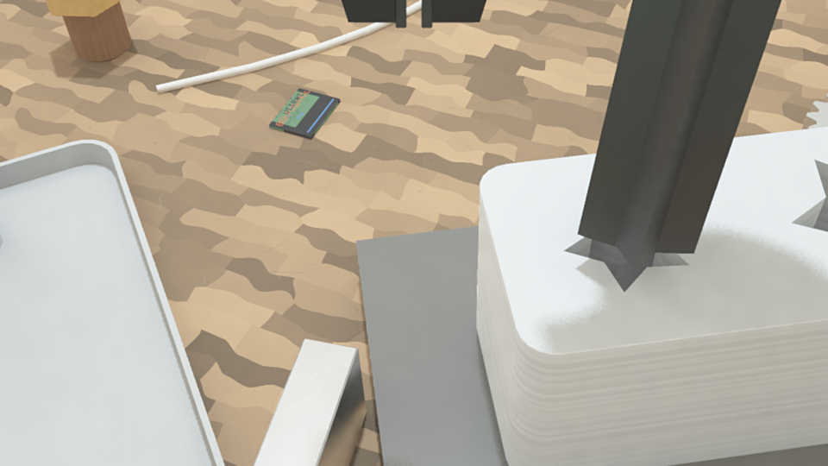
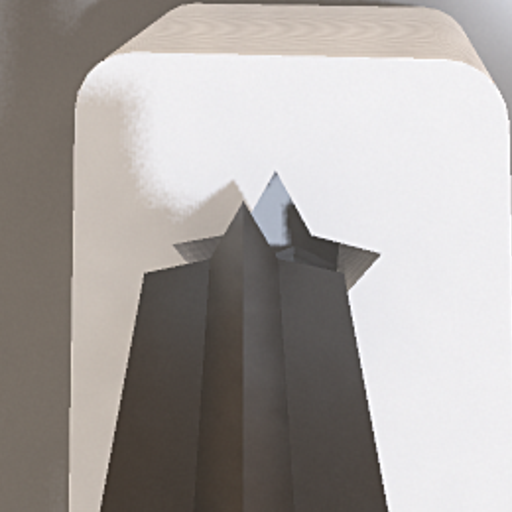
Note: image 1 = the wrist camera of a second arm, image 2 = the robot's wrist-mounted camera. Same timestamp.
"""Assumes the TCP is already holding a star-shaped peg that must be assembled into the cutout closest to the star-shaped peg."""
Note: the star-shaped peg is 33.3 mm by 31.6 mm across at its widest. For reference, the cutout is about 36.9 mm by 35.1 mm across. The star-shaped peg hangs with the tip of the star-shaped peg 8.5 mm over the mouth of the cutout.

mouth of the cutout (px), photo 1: [626, 243]
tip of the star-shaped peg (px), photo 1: [634, 235]
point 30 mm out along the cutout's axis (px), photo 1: [640, 170]
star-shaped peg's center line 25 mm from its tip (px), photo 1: [654, 165]
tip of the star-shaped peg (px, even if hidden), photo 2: [244, 301]
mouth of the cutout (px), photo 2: [275, 284]
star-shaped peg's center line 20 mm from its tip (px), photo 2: [244, 370]
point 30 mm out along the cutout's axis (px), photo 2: [259, 361]
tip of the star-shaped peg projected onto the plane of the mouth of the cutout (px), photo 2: [249, 282]
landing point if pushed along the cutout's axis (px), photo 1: [630, 254]
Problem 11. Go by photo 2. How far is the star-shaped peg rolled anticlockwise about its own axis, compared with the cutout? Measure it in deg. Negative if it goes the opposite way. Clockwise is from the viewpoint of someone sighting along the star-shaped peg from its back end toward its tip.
0.0
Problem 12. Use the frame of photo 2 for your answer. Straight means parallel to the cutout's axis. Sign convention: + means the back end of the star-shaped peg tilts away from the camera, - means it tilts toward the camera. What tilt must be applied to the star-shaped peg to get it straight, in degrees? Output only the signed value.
-4.9
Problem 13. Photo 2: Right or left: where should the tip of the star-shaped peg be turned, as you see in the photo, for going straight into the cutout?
right
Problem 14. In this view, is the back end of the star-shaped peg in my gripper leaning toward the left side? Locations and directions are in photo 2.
No
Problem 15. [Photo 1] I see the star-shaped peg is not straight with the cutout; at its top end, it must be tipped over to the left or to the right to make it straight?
It must be tipped to the left.
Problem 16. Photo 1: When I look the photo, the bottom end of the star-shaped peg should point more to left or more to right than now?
right
